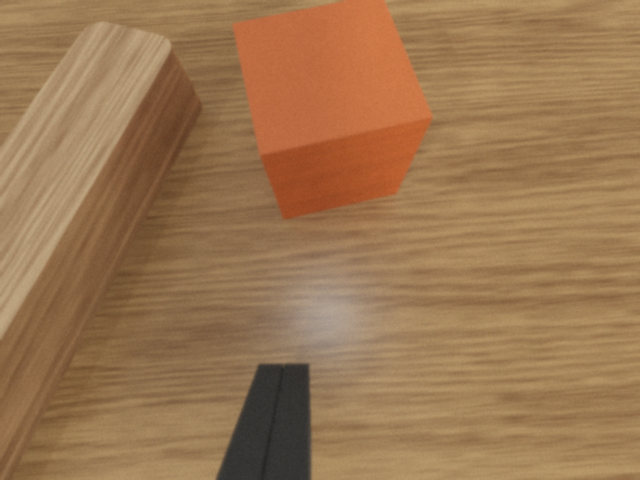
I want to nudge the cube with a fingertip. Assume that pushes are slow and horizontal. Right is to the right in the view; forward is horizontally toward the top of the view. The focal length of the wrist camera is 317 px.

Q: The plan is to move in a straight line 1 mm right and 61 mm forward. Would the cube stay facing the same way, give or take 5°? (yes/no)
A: no

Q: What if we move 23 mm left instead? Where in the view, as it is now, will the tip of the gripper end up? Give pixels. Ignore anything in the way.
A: (187, 395)

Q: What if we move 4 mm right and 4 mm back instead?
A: (303, 416)

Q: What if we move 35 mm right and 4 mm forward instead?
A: (433, 378)

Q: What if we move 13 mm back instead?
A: (283, 461)
